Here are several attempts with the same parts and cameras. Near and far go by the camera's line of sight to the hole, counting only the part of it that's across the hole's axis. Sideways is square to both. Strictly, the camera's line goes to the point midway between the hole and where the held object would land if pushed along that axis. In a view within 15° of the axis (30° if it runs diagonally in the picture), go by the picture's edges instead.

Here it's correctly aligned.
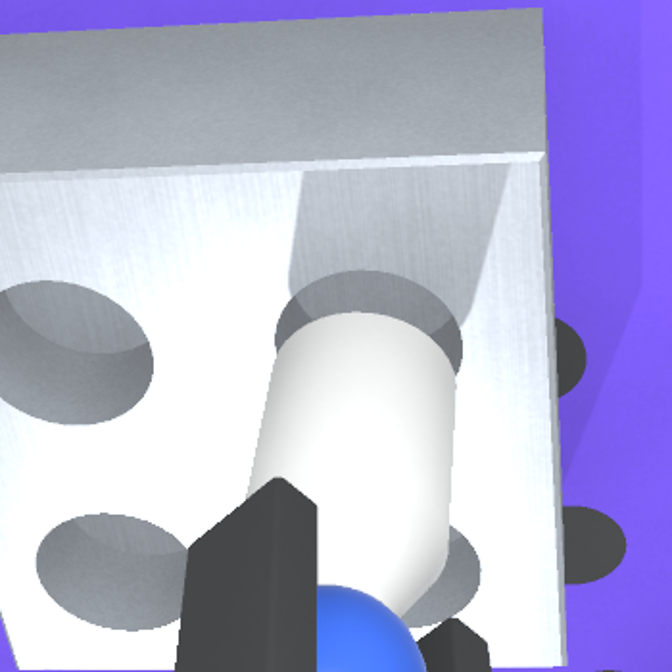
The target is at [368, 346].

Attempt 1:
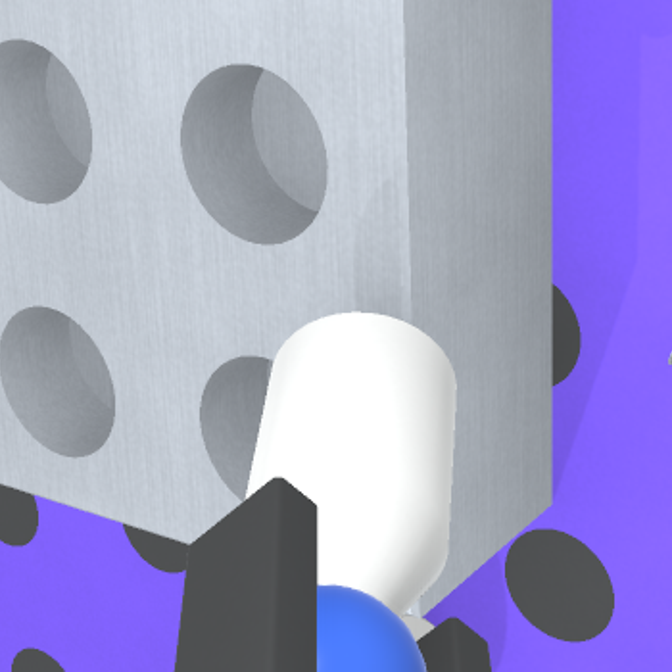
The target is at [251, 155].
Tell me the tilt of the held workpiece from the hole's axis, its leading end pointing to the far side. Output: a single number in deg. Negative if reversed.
17
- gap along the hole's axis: 6.5 mm

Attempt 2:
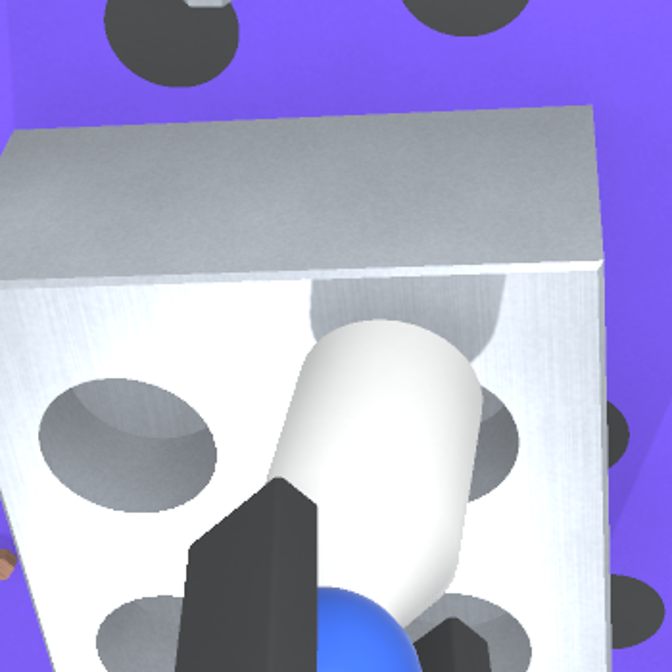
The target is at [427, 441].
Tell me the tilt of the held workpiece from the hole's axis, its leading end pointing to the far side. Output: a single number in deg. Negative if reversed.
1
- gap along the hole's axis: 5.3 mm

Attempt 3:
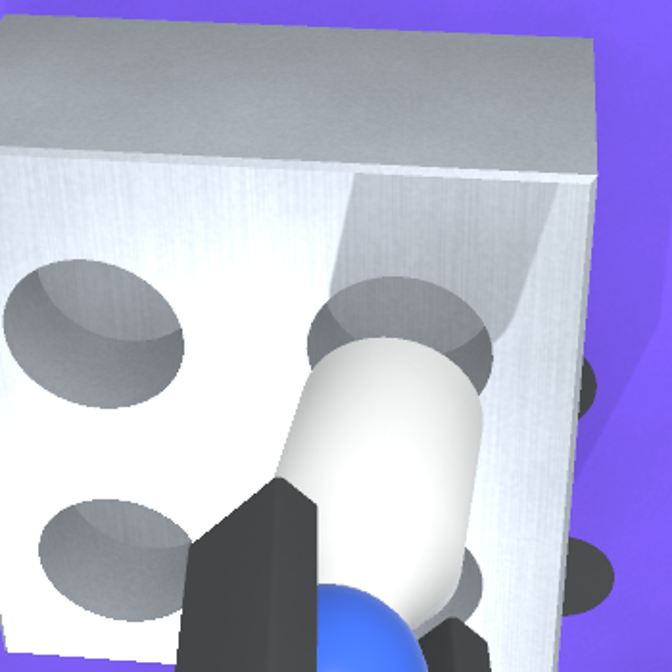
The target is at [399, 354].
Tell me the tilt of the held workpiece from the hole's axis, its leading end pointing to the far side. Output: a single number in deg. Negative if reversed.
3
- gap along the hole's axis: 8.5 mm

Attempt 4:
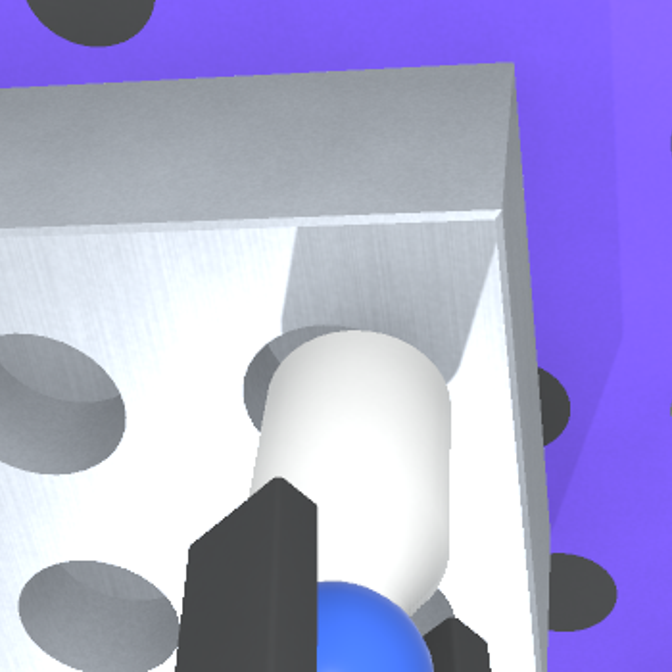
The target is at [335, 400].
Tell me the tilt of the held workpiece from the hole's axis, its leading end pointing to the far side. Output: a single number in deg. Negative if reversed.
5
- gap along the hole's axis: 4.7 mm

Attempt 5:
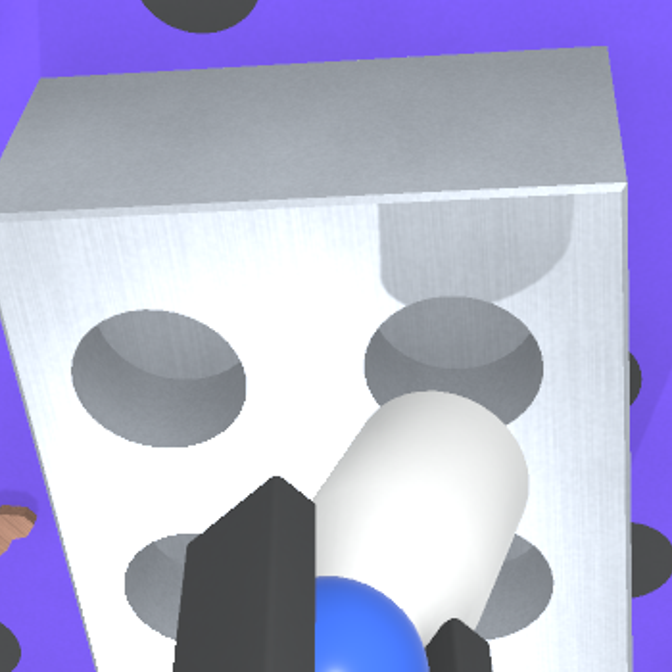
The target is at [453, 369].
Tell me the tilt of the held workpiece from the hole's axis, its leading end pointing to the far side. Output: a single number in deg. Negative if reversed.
15
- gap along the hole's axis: 15.9 mm
